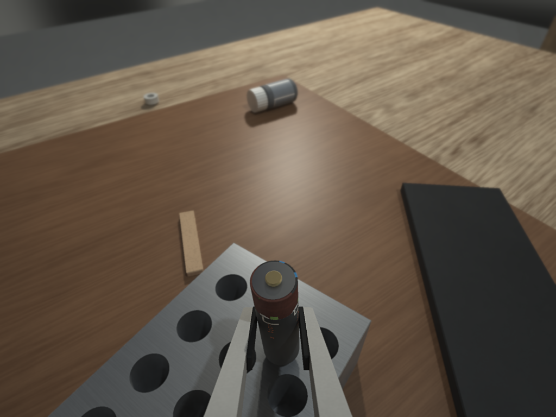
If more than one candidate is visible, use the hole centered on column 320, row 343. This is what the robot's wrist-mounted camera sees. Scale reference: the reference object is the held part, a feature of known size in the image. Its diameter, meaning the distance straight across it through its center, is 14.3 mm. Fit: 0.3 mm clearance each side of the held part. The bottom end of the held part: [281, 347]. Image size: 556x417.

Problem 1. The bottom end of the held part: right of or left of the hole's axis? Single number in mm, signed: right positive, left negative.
-15.4

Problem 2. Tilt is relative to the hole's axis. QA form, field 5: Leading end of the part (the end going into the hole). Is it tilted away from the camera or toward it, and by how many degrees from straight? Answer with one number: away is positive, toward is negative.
5°

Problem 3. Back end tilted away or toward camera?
toward

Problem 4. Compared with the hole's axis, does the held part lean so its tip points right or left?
Right

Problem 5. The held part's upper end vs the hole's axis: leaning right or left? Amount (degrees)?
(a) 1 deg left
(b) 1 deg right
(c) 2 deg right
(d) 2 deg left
d

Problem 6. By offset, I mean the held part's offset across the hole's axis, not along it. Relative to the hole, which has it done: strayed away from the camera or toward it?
toward

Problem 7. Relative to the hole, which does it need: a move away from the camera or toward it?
away

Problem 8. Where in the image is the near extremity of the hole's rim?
[319, 361]

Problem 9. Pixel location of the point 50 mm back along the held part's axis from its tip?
[273, 279]

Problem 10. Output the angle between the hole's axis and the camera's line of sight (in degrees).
27 deg

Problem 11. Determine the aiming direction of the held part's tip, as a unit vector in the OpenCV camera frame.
[0.05, 0.68, 0.73]

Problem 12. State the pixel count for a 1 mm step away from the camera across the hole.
2.3

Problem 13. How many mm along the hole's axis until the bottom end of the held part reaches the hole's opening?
3.3 mm

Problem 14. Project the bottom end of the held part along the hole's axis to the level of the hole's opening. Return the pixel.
[281, 351]
